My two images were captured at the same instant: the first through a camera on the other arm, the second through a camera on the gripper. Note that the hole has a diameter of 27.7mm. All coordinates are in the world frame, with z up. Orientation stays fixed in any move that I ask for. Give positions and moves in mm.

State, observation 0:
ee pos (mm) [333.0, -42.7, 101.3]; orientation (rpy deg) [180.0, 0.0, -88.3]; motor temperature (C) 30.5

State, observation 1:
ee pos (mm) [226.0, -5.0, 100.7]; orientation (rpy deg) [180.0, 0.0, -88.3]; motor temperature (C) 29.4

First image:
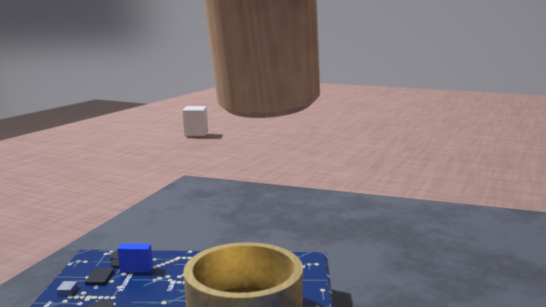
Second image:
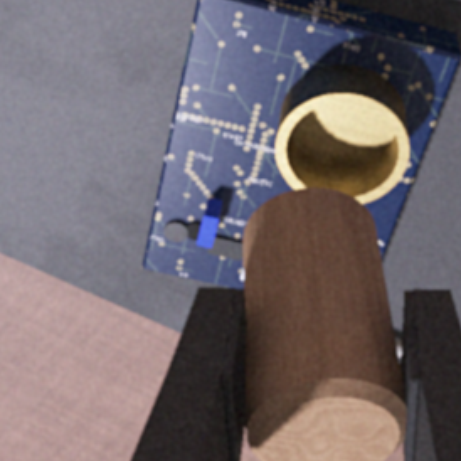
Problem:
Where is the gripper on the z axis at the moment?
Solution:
100.7
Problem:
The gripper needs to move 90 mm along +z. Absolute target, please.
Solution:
[226.0, -5.0, 190.7]
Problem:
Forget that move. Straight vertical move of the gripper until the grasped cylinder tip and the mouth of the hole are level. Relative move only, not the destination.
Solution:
[0.0, 0.0, -42.9]
